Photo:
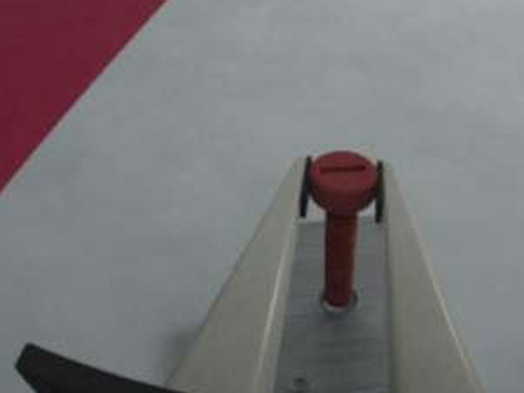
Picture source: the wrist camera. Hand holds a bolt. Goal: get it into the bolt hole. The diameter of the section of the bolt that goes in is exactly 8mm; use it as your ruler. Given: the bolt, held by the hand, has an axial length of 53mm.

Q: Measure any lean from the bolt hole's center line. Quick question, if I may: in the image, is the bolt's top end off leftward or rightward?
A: It is off 2° rightward.
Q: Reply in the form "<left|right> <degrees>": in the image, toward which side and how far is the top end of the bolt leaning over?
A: right 2
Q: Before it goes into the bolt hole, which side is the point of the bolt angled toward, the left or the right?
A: It's angled toward the left.
